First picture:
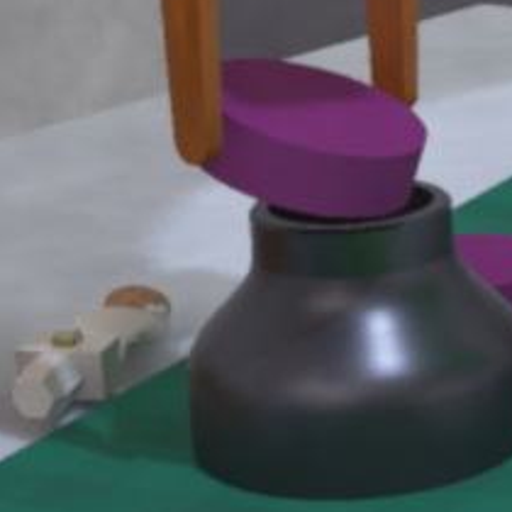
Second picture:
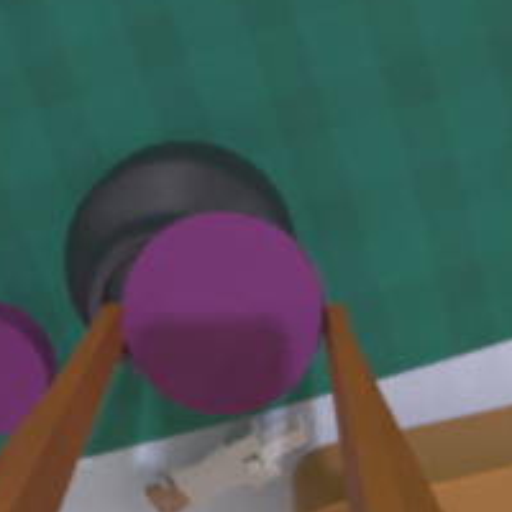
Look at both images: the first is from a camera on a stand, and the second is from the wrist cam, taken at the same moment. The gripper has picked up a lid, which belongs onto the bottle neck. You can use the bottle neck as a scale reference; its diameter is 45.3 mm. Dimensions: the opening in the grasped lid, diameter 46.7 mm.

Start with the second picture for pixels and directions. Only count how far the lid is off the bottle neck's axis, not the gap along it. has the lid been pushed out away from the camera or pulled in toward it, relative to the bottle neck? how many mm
pulled in toward the camera, 10 mm

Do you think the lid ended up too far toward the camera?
Yes

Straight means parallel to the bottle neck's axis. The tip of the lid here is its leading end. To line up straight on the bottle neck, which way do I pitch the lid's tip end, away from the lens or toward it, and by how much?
Toward the lens, 15°

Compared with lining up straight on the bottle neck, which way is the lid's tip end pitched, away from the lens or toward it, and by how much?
Away from the lens, 15°

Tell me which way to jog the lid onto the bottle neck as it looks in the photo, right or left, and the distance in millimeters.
Left, 17 millimeters

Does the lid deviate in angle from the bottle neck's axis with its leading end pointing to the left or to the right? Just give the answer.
right

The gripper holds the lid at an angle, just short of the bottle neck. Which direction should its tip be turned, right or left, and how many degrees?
Left, 12 degrees
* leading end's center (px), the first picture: [297, 166]
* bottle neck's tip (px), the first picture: [350, 201]
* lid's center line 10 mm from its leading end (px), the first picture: [309, 123]
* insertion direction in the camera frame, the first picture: [0.03, 0.97, 0.22]
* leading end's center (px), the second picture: [230, 309]
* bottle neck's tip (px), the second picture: [165, 310]
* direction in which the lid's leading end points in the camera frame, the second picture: [0.16, -0.05, 0.99]
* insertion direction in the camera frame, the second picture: [0.02, -0.35, 0.94]
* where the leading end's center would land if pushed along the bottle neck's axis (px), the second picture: [232, 291]
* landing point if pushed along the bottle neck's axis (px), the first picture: [301, 225]
